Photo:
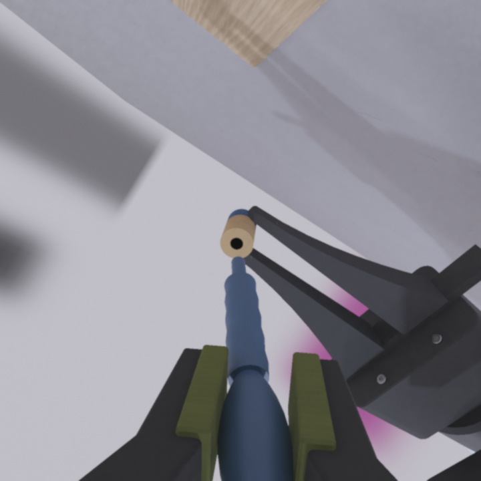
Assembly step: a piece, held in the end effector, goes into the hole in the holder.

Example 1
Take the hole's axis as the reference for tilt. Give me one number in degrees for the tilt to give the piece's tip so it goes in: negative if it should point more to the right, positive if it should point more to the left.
-9.0°

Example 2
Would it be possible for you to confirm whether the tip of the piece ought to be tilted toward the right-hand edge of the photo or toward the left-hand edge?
It ought to be tilted toward the right-hand edge.

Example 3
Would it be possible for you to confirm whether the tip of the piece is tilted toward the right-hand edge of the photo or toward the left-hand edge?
It is tilted toward the left-hand edge.

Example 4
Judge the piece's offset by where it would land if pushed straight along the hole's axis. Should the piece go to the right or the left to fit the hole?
It should go to the left.

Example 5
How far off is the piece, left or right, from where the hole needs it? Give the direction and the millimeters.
2 mm right

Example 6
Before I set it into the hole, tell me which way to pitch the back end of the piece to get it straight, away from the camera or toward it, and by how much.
Toward the camera by 2.8°

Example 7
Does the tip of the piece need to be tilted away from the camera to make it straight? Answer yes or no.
yes

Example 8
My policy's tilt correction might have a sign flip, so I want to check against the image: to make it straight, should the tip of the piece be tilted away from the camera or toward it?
The tip should be tilted away from the camera.
